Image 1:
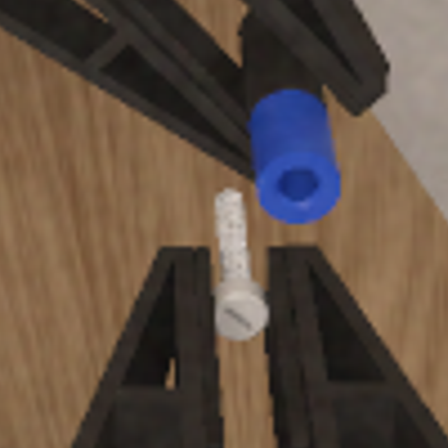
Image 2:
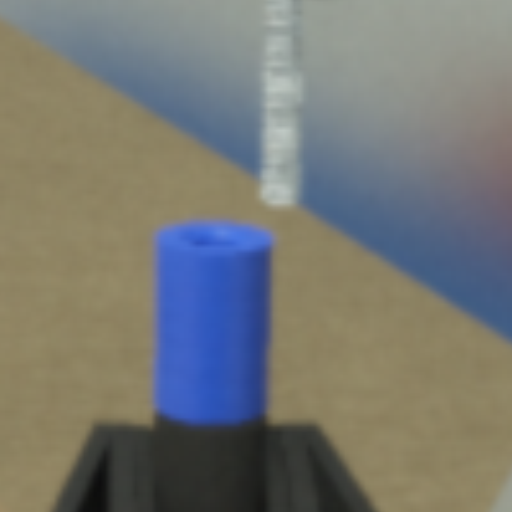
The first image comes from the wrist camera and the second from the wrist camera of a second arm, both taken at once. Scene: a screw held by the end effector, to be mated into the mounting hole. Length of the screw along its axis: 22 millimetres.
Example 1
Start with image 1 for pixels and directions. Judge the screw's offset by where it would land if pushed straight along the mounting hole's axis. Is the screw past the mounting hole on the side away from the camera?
No
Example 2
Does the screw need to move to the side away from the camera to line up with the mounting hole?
Yes
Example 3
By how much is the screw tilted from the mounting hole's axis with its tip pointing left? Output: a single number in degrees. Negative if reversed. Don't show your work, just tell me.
0.0
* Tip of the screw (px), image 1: [229, 200]
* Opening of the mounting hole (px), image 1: [299, 188]
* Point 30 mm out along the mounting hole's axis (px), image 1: [323, 350]
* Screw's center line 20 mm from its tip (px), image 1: [238, 308]
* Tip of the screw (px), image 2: [280, 200]
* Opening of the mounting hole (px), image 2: [214, 237]
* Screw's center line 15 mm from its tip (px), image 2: [284, 6]
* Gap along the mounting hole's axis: 4.8 mm
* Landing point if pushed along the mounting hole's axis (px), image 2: [278, 260]
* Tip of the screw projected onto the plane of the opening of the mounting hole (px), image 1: [226, 177]
